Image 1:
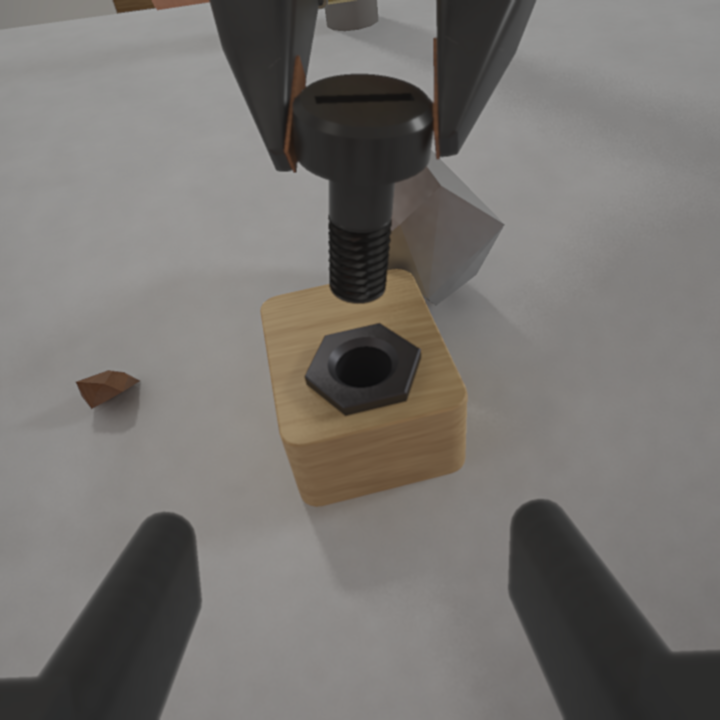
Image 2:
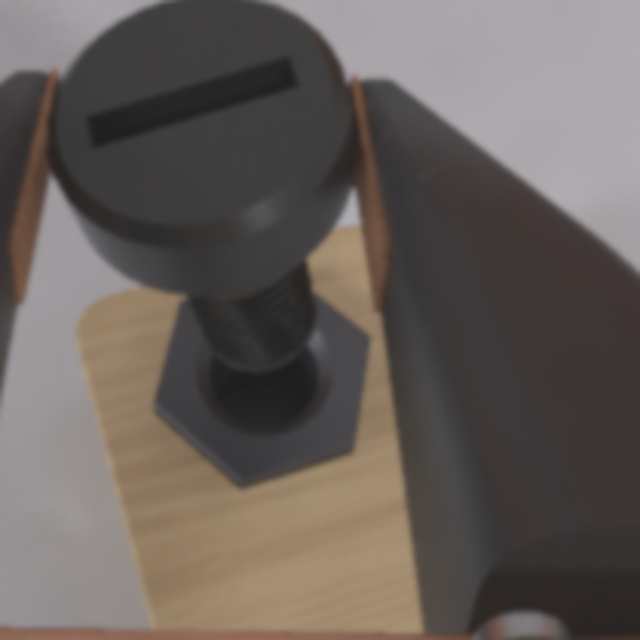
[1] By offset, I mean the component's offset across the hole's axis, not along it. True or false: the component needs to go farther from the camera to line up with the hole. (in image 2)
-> True
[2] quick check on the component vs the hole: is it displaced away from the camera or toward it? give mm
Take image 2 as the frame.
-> toward the camera, 3.6 mm
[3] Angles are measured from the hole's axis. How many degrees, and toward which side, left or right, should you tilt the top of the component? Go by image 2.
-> 8 degrees, right
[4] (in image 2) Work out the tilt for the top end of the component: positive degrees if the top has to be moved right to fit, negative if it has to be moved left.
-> +8°
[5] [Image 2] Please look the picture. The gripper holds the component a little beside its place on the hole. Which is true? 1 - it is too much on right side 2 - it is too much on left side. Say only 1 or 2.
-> 2
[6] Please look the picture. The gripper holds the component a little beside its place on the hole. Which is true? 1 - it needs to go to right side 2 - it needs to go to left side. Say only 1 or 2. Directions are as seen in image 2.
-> 1
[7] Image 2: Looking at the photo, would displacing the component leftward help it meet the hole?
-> No
